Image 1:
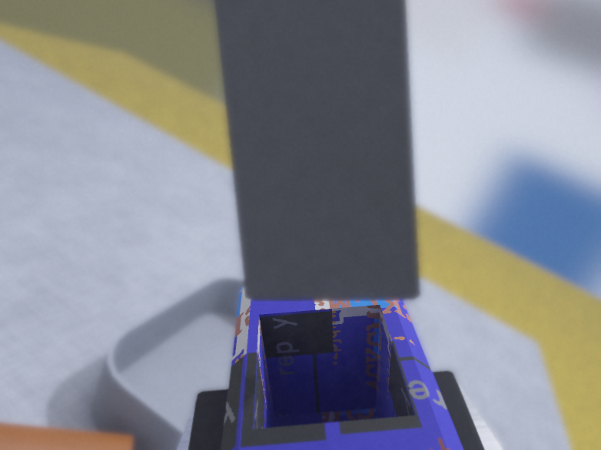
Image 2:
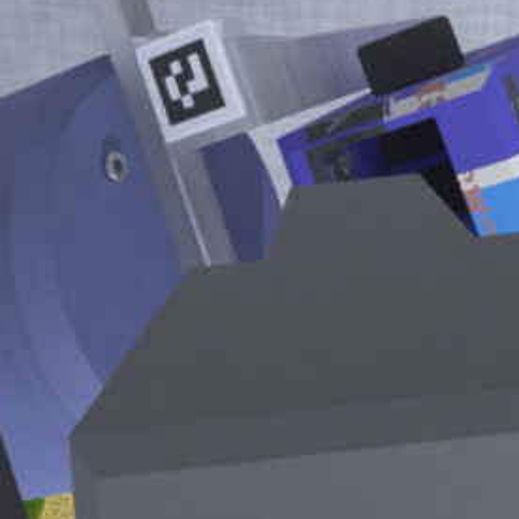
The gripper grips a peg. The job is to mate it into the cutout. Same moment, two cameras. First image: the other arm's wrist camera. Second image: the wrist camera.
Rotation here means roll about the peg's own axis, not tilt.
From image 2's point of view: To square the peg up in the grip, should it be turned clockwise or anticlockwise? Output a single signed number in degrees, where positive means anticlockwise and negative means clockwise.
-2.2
